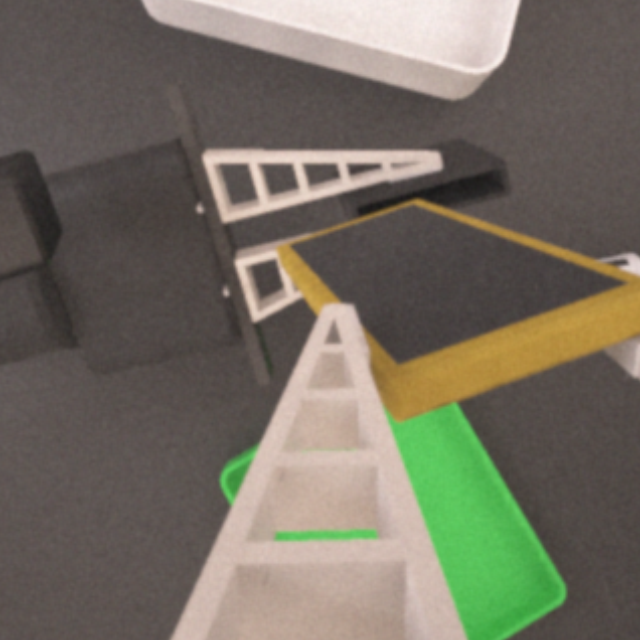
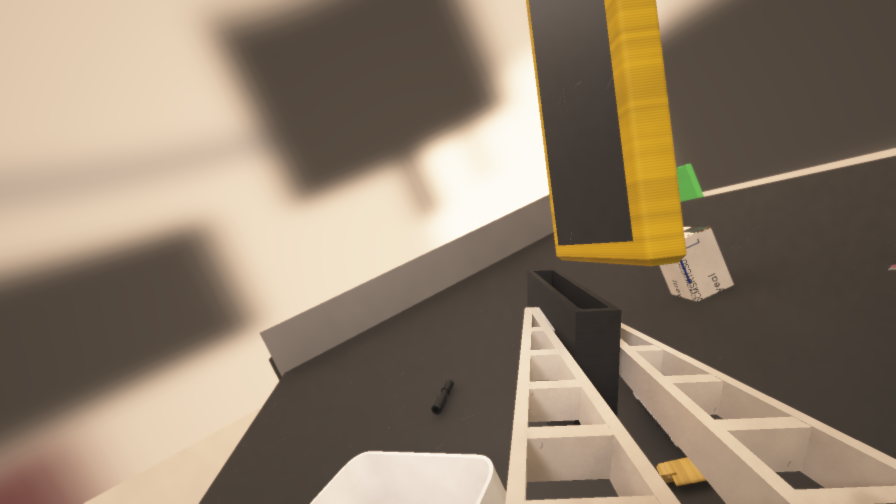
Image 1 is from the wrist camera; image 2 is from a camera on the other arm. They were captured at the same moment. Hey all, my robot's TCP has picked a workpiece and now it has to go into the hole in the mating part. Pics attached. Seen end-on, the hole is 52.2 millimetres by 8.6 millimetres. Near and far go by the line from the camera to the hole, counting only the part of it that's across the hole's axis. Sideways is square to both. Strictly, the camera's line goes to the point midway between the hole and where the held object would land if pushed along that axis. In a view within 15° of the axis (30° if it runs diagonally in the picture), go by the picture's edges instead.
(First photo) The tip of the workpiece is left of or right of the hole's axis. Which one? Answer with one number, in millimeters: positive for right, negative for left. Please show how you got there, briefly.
Tip at [350, 232], hole at [430, 198]
Gap along the axis ≈ 14.6 mm
Pushed straight in, it lands at [344, 220]
Its miss has a component of 84.9 px left
Scale that way ≈ 2.81 px/mm
Offset = 84.9 / 2.81 = 30.2 mm
Final answer: -30.2
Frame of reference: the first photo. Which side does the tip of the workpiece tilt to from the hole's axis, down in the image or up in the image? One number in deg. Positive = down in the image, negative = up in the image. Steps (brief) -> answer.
Tip at [350, 232]
50 mm back along its center line: [400, 265]
If it were straight, that would be at [376, 287]
The difference has a component of 21.0 px up in the image
At about 3.59 px/mm, that's 21.0 / 3.59 = 5.8 mm
Its back end leans asin(5.8 / 50) = 7° that way, so its tip points down in the image
Final answer: 7
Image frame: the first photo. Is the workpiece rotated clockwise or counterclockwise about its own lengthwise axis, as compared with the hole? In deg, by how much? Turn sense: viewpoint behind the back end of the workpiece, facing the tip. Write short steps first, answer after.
Across its tip, its midline runs from [281, 255] to [418, 210]
Matched to the hole, that would run from [281, 254] to [418, 211]
So it's rolled about 1° counterclockwise
Final answer: 1° counterclockwise
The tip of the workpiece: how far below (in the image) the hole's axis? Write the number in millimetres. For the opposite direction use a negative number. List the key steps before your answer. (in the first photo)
Tip at [350, 232], hole at [430, 198]
Gap along the axis ≈ 14.6 mm
Pushed straight in, it lands at [344, 220]
Its miss has a component of 21.8 px down in the image
Scale that way ≈ 2.72 px/mm
Offset = 21.8 / 2.72 = 8.0 mm
Final answer: 8.0
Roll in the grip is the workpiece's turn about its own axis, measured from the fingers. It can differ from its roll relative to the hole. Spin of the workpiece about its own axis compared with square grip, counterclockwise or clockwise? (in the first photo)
counterclockwise
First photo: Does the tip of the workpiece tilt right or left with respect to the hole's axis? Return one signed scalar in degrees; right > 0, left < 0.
-7
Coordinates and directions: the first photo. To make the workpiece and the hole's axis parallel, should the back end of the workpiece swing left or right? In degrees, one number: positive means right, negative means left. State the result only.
-7
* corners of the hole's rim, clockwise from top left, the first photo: [356, 207], [500, 167], [505, 190], [362, 229]
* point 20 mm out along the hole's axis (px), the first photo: [446, 213]
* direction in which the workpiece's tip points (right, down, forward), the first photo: [-0.14, -0.13, 0.98]
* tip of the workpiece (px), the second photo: [603, 261]
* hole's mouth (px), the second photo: [563, 285]
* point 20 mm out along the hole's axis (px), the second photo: [564, 230]
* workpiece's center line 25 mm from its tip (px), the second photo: [592, 166]
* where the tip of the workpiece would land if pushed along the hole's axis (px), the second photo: [602, 314]
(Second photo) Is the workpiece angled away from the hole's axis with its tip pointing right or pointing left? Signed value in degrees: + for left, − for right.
-7
